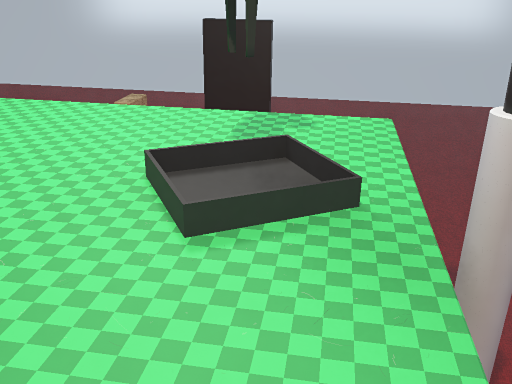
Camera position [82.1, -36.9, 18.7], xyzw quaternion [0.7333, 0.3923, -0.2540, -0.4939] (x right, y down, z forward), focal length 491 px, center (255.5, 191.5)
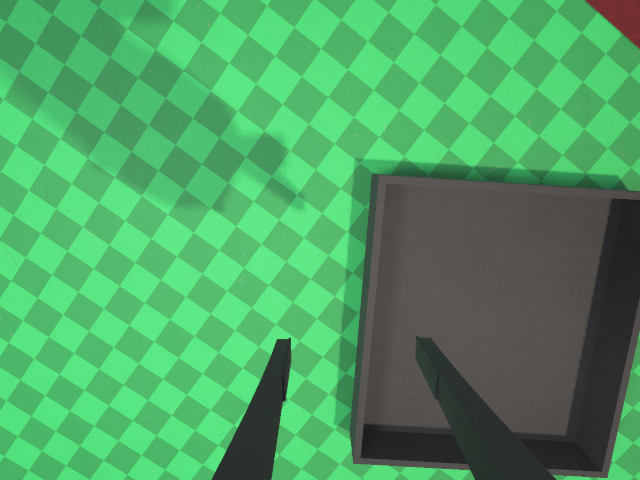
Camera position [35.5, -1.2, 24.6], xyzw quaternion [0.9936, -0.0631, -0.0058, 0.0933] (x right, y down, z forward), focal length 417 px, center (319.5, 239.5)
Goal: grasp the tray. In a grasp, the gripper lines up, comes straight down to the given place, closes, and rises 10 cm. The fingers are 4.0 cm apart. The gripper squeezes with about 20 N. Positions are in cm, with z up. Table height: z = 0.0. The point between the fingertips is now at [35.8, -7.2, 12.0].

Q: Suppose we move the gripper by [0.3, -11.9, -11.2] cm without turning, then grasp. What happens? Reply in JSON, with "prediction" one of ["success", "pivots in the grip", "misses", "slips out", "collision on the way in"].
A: {"prediction": "collision on the way in"}

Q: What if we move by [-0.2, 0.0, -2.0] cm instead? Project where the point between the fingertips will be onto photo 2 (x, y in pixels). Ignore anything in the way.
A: [343, 324]

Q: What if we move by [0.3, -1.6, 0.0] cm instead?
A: [366, 391]

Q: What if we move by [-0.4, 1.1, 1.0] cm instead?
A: [338, 329]

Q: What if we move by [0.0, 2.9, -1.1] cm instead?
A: [341, 253]
